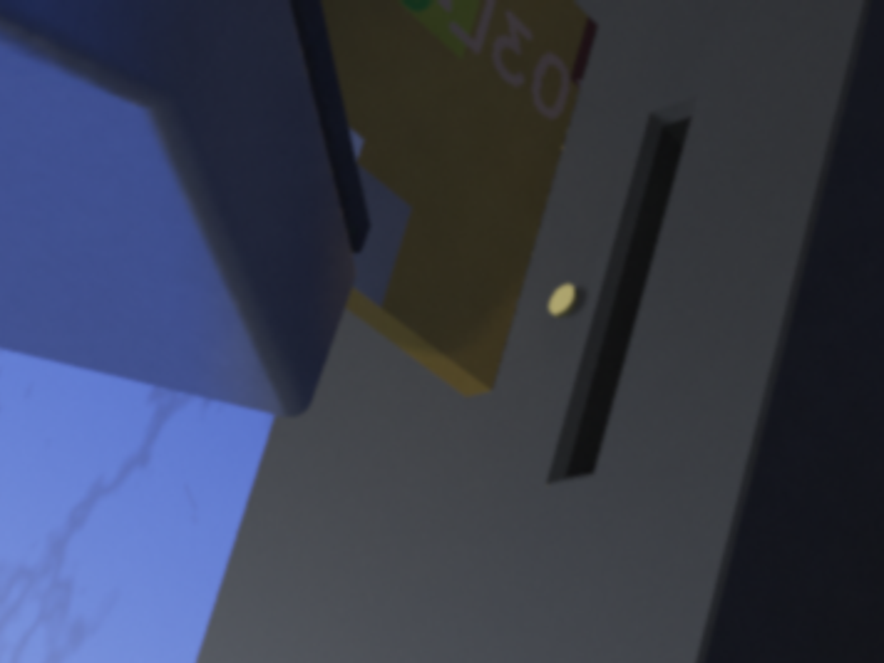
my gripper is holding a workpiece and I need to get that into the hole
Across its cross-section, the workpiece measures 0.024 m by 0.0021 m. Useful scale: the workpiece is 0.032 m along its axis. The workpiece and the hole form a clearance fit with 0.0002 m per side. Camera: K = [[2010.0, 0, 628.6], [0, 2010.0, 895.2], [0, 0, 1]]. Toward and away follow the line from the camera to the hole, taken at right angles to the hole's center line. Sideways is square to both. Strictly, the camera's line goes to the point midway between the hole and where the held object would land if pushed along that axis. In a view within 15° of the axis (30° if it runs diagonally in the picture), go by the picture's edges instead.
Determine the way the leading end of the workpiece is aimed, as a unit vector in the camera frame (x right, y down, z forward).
[0.64, 0.34, 0.69]
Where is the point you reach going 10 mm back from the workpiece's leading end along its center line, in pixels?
(409, 101)
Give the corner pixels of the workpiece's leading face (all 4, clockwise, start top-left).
(574, 37), (600, 27), (494, 392), (468, 398)
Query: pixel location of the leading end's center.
(535, 209)
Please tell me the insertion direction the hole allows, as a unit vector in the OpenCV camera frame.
[0.64, 0.34, 0.69]
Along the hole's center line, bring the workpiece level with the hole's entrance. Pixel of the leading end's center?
(623, 285)
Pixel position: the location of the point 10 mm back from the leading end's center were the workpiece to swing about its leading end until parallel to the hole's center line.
(410, 100)
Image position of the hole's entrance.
(622, 287)
